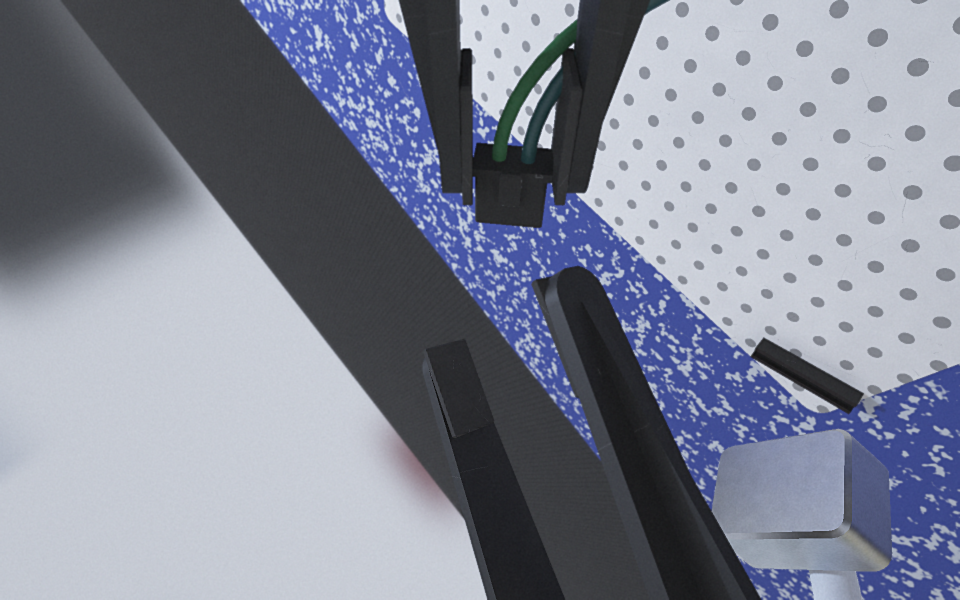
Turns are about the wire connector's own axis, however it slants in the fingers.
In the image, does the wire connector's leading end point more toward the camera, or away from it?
away
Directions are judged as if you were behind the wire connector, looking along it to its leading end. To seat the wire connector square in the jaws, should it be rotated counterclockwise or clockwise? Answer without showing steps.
counterclockwise
